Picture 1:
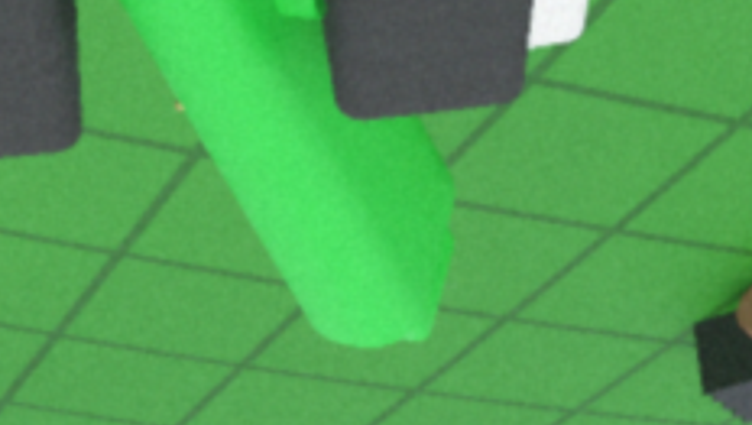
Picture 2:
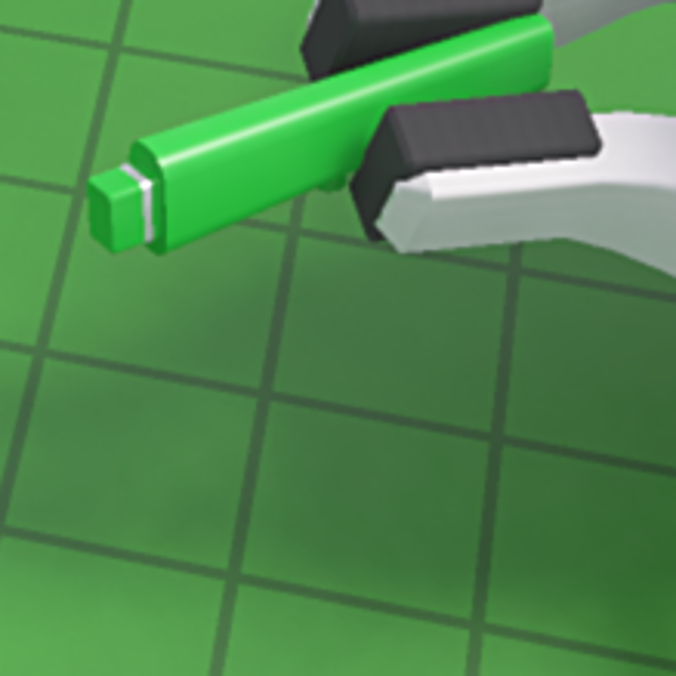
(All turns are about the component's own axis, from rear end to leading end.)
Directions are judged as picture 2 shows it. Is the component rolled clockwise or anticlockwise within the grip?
Anticlockwise

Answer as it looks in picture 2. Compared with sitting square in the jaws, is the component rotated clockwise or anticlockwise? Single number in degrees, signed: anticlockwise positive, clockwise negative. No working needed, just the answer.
24

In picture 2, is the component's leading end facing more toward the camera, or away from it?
Toward

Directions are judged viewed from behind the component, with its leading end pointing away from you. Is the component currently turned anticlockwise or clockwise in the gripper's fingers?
Clockwise

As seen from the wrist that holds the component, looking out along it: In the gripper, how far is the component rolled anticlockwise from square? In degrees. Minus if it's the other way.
-24
